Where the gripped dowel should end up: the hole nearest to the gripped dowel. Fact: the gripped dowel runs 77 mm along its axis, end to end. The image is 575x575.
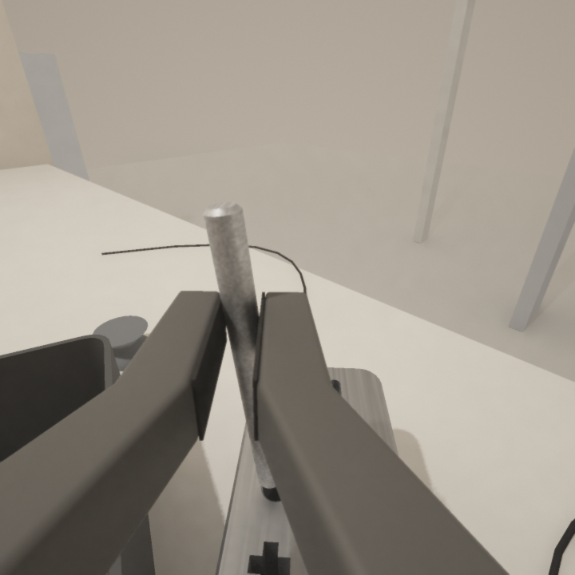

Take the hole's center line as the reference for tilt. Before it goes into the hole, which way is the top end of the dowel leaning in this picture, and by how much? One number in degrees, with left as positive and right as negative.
5°

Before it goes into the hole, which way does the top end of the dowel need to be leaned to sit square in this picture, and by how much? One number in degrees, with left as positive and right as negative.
-5°

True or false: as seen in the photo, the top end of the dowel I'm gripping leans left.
True

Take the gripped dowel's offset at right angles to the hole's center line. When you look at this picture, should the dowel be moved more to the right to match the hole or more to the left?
right

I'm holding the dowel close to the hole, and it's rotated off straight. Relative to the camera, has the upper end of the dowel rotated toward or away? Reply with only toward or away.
away

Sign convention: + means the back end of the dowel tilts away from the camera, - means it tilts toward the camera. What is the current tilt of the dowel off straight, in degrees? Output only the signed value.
+3

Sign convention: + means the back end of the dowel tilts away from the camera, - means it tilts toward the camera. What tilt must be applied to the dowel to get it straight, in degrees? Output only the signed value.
-3
